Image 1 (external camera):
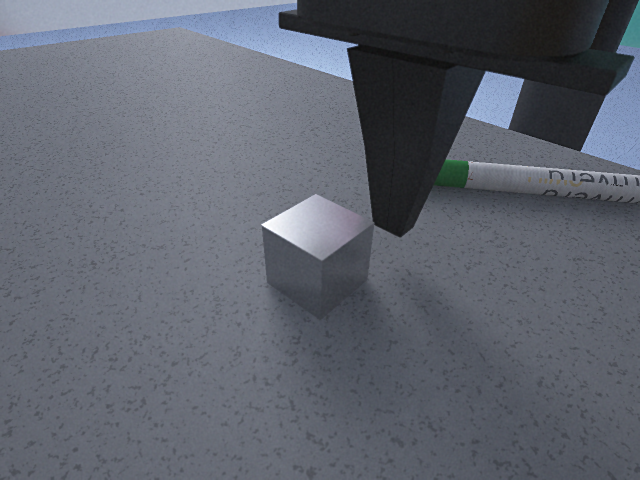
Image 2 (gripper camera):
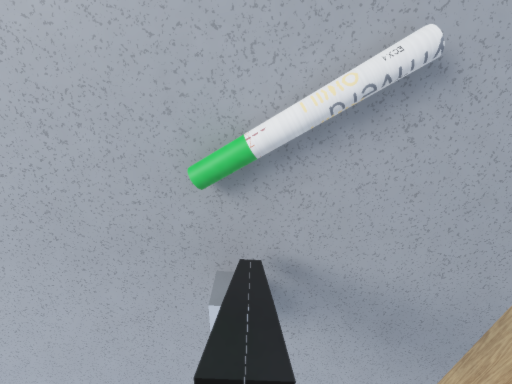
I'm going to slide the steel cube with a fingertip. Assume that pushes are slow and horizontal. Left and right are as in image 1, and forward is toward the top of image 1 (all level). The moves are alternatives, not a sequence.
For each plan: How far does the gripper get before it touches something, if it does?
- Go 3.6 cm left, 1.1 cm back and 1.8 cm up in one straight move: About 2.4 cm
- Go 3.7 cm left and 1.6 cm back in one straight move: About 1.9 cm
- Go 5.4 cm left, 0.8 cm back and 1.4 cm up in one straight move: About 2.4 cm
